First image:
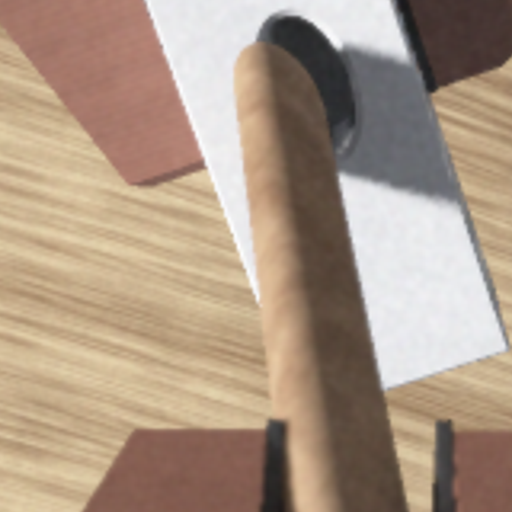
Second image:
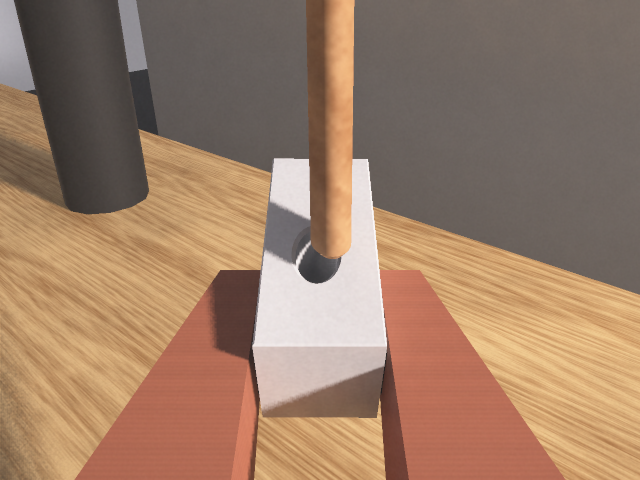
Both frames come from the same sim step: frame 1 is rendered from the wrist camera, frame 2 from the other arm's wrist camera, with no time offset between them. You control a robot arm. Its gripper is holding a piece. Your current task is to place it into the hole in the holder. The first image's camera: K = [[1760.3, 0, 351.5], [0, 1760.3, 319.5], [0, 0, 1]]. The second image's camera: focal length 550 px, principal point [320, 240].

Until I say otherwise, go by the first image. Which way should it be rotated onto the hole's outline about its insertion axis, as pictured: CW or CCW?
CW
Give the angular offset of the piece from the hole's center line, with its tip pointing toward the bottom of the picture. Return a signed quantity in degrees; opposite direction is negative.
-18.5
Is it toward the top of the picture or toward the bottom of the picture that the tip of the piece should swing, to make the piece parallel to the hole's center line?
Down
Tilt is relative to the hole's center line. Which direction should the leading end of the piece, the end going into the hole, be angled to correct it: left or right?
right
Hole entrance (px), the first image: [308, 89]
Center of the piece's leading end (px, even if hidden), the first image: [279, 100]
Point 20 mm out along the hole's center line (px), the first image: [296, 135]
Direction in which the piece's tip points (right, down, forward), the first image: [-0.11, -0.56, 0.82]
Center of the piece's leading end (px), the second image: [330, 245]
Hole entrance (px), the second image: [316, 252]
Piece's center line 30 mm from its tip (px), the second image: [330, 29]
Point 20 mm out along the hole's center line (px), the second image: [315, 140]
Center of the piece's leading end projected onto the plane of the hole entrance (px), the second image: [330, 253]
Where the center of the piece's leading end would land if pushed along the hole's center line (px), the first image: [280, 96]
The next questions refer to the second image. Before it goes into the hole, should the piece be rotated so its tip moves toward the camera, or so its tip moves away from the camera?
It should be rotated so its tip moves away from the camera.
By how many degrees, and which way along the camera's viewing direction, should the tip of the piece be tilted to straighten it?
19.8° away from the camera
